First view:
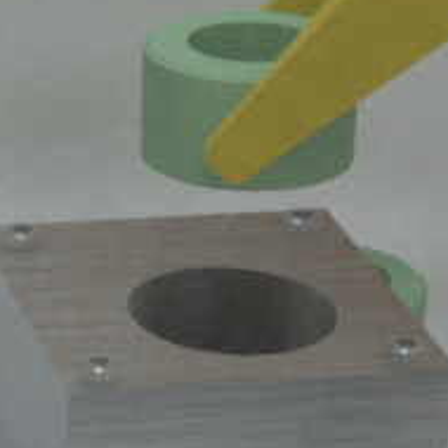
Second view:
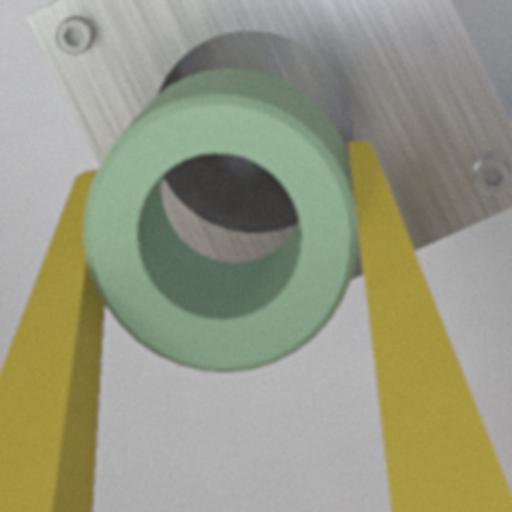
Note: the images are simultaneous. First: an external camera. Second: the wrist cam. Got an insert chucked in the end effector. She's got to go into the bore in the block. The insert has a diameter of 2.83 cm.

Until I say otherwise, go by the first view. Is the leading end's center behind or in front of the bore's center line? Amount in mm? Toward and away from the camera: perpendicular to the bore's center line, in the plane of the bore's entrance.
0.0 mm
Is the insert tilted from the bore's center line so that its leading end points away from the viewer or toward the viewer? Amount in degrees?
1° toward
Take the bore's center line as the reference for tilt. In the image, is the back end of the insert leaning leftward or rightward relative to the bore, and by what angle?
Leftward, 2°
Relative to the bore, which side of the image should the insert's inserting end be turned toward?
Left
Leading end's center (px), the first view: [246, 153]
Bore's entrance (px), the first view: [232, 310]
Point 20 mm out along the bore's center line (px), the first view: [244, 173]
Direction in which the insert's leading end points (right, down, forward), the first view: [0.00, 0.89, 0.46]
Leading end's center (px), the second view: [233, 189]
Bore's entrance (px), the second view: [251, 132]
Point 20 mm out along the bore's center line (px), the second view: [235, 181]
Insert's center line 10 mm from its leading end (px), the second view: [224, 218]
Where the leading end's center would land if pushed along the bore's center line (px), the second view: [251, 132]
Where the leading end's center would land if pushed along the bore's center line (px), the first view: [232, 310]
